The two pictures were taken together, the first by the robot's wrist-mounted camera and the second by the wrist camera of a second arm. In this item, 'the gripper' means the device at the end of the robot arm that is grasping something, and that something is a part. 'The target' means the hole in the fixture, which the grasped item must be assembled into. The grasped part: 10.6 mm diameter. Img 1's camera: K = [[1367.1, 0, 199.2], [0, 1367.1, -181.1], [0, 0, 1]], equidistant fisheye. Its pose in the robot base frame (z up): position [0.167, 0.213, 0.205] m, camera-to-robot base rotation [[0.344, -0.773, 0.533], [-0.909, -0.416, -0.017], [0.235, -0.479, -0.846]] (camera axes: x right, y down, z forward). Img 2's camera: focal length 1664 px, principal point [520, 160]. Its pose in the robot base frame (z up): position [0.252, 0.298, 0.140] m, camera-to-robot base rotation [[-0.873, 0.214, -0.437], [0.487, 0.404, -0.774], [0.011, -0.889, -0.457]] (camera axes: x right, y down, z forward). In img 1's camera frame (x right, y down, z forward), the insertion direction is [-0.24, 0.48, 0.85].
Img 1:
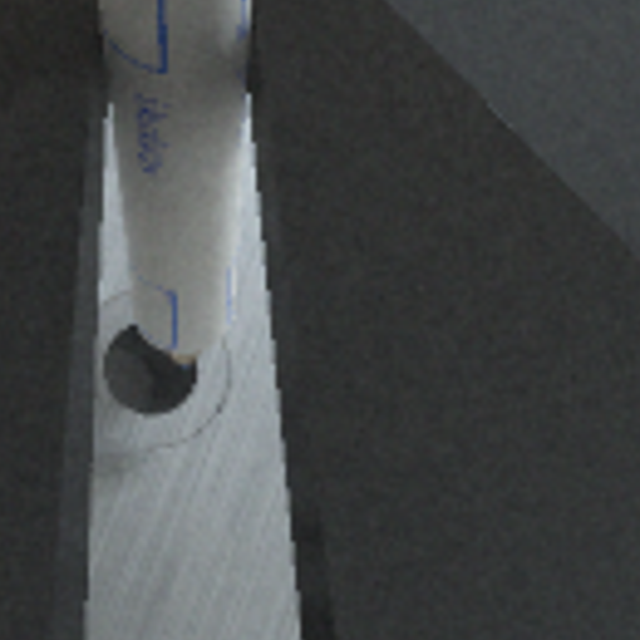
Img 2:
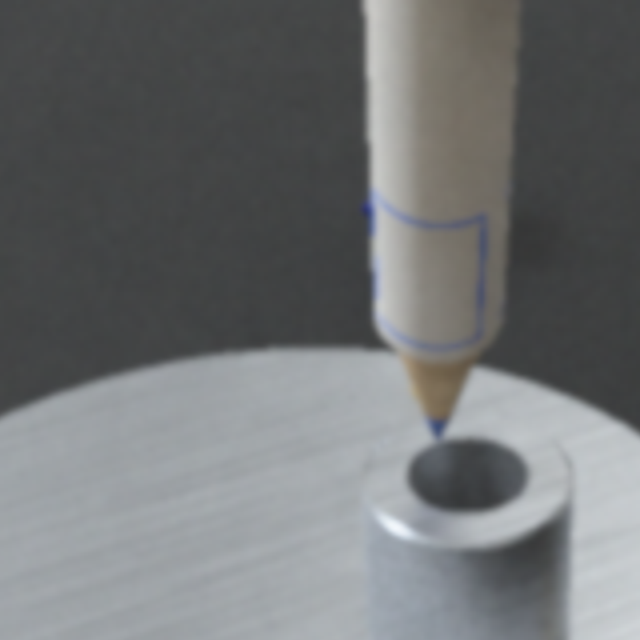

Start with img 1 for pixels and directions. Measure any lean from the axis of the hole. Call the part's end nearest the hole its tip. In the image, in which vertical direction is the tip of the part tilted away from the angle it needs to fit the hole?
Down
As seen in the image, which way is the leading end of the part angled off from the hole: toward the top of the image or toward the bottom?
bottom
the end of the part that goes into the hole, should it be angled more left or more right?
left
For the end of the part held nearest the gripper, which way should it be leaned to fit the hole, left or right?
right
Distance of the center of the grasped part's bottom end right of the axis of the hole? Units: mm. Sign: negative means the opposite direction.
3.4
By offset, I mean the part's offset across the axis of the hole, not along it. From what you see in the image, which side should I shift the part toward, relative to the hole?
The left
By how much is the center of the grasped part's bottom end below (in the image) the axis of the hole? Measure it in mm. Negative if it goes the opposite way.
-0.3
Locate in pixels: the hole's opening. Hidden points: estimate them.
[150, 368]
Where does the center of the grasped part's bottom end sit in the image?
[185, 363]
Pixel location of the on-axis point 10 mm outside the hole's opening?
[169, 358]
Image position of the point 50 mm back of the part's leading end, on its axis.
[179, 166]
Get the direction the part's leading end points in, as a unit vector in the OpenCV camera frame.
[0.00, 0.67, 0.74]
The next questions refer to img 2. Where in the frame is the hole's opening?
[468, 474]
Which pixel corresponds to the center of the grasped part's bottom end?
[438, 434]
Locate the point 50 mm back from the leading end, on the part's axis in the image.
[442, 23]
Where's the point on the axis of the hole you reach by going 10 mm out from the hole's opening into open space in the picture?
[467, 384]
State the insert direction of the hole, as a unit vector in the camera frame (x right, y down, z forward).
[-0.01, 0.89, 0.46]
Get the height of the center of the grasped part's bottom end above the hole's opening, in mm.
3.0 mm
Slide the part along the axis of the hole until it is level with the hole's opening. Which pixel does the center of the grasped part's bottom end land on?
[438, 461]
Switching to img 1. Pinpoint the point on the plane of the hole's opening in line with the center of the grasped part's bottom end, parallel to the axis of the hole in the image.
[179, 366]
